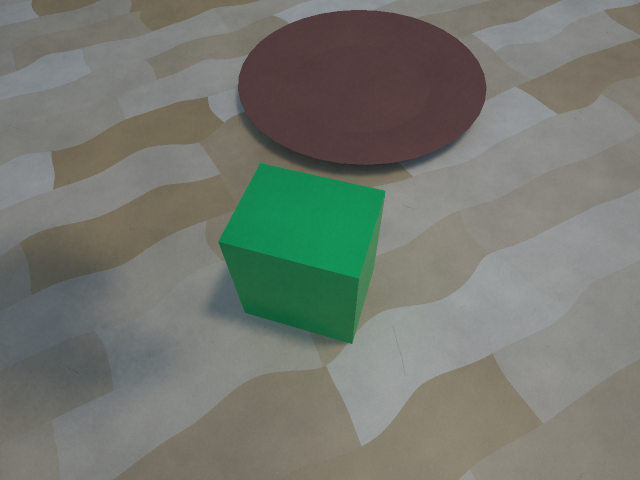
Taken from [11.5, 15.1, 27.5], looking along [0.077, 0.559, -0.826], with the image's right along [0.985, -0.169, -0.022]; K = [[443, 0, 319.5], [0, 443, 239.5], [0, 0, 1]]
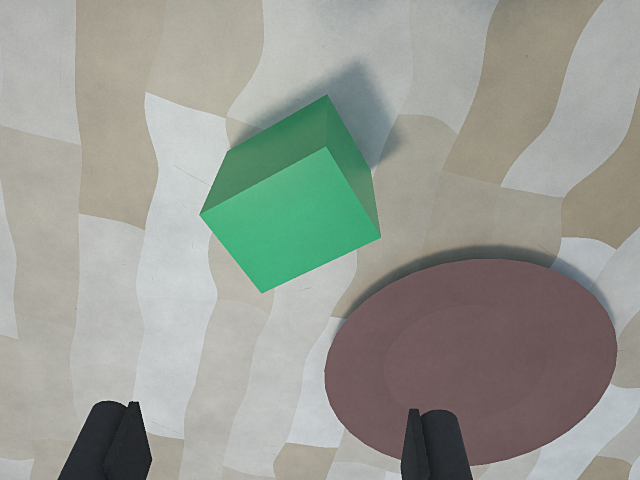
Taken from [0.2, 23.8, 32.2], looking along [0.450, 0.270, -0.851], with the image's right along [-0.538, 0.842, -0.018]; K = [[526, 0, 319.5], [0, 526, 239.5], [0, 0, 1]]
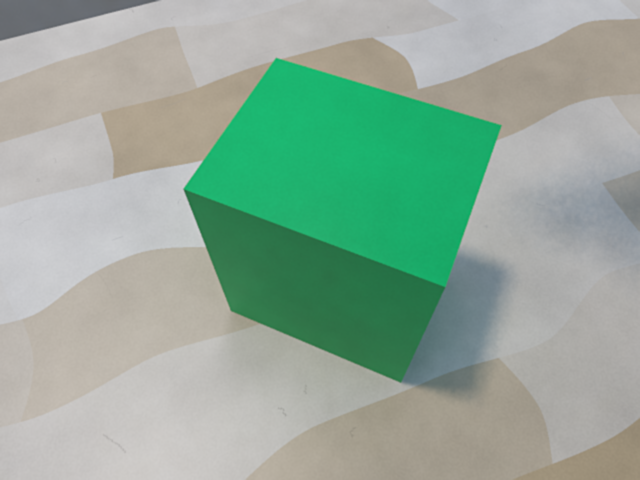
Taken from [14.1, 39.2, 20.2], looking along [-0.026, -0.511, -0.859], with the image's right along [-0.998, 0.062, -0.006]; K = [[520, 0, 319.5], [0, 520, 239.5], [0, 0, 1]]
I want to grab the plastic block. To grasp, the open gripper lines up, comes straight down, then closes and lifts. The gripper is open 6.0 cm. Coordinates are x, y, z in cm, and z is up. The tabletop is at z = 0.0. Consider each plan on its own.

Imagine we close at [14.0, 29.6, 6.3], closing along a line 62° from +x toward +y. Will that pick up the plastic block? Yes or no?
No

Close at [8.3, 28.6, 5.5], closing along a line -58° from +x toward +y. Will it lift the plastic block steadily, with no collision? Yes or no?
No
